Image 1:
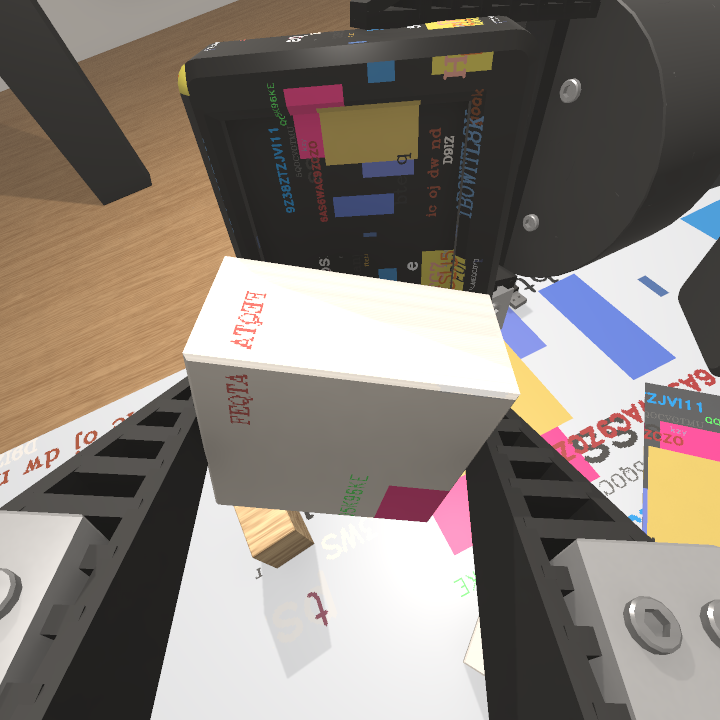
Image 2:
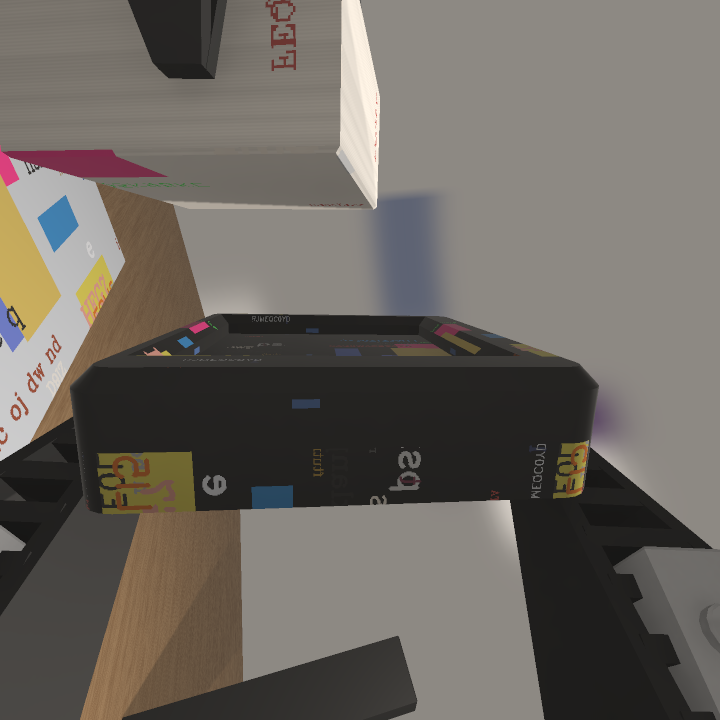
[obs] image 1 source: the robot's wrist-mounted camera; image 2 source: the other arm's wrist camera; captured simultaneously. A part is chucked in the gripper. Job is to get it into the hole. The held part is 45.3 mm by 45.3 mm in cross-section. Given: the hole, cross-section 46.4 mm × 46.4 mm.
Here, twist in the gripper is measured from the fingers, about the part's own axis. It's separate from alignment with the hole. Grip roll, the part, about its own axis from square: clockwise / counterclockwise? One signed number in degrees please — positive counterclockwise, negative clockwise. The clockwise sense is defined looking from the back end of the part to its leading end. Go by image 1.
-5.3
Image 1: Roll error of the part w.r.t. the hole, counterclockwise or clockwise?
Clockwise
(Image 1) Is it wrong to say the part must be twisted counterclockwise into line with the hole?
No
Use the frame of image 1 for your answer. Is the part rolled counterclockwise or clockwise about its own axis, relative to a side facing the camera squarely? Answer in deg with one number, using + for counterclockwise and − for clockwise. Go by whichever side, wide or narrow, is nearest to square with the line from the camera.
-5.1
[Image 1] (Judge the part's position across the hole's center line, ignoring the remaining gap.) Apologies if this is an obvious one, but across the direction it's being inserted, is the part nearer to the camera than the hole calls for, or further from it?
further
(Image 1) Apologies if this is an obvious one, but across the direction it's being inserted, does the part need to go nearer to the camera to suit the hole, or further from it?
nearer
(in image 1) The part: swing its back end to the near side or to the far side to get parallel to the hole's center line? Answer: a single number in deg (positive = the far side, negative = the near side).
0.0
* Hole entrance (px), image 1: (353, 231)
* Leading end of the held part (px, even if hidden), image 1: (344, 362)
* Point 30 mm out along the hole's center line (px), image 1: (348, 322)
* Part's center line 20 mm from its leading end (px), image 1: (338, 445)
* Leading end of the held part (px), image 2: (238, 190)
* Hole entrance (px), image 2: (328, 329)
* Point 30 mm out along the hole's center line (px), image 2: (329, 156)
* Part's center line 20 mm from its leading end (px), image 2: (233, 63)
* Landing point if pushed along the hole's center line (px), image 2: (243, 326)
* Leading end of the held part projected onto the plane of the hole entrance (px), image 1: (348, 290)
